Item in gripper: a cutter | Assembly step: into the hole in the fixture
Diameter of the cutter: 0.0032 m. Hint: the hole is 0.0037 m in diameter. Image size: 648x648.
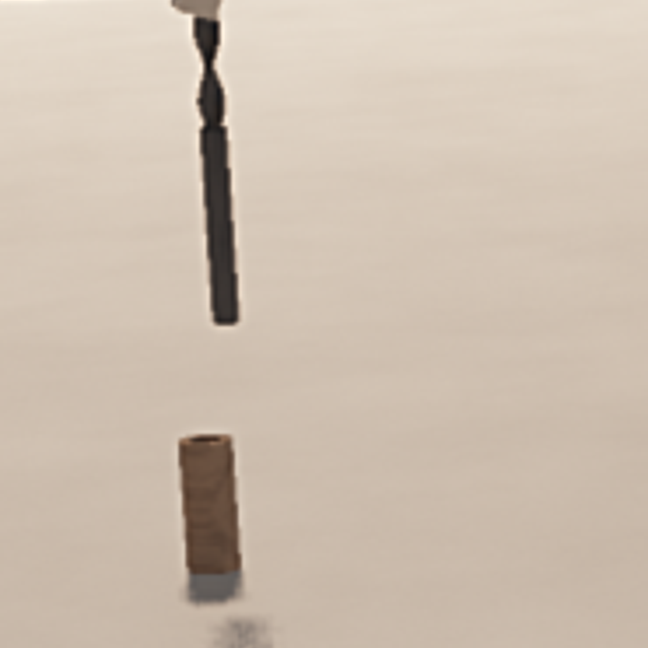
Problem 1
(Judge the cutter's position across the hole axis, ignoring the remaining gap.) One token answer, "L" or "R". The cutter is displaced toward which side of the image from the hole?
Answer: R
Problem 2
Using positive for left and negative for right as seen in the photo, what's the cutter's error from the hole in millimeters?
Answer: -3 mm
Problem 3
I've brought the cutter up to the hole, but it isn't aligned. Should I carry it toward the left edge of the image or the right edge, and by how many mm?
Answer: The left edge, 3 mm
